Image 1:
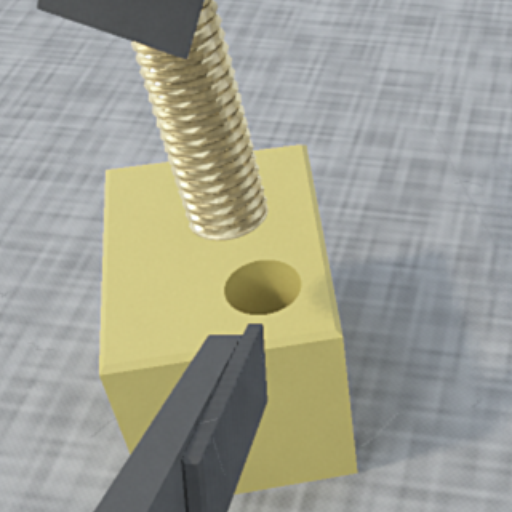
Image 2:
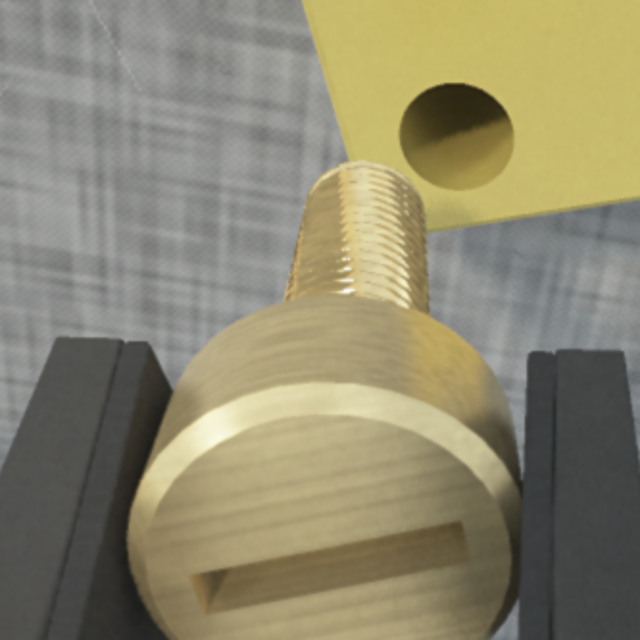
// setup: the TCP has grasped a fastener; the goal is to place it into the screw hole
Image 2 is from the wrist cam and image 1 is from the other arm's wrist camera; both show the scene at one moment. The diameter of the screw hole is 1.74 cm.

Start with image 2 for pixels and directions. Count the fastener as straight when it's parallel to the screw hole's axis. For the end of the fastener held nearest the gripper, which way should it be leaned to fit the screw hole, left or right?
left

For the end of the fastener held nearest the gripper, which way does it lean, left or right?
right

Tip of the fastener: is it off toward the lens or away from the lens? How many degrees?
Away from the lens, 7°

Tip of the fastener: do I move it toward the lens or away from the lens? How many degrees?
Toward the lens, 7°
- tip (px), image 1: [229, 218]
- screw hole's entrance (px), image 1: [262, 286]
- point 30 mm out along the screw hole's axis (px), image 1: [243, 184]
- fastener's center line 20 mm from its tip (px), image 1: [204, 130]
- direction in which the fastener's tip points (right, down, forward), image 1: [0.10, 0.76, 0.64]
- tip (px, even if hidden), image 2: [365, 216]
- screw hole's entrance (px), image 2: [456, 138]
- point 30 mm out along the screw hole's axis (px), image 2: [439, 232]
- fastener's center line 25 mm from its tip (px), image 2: [357, 301]
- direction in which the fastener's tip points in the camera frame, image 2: [-0.09, -0.47, 0.88]
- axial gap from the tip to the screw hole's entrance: 2.94 cm
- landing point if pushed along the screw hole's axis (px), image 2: [393, 126]
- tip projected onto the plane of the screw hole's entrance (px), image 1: [250, 318]
